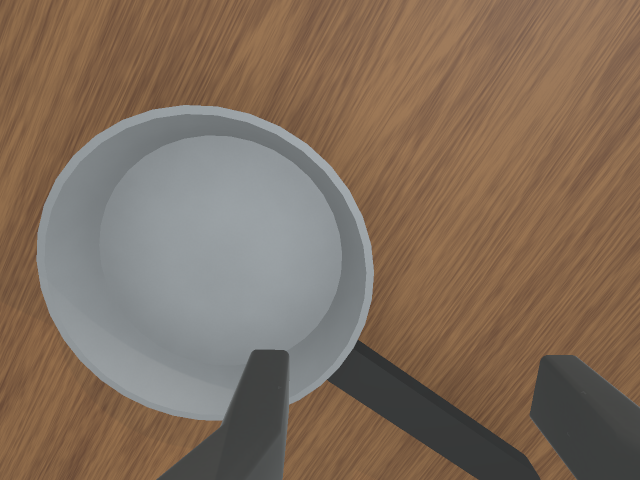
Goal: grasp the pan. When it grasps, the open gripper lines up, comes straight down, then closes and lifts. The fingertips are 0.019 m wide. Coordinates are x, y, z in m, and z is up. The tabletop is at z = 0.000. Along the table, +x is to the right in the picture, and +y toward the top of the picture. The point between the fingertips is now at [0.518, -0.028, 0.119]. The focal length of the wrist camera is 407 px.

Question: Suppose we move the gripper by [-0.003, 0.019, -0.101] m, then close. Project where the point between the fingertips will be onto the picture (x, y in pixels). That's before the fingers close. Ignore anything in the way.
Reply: [361, 222]

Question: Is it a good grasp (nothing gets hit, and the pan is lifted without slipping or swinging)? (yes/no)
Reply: no

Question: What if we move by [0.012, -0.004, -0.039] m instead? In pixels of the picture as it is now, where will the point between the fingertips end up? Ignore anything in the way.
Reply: [418, 327]

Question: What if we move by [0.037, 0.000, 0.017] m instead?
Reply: [601, 433]

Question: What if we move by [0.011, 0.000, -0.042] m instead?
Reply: [414, 312]

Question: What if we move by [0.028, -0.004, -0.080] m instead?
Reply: [432, 283]

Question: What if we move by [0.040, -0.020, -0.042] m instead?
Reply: [490, 363]

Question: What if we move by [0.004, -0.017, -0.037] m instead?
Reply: [398, 363]

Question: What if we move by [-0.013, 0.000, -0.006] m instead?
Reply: [359, 372]
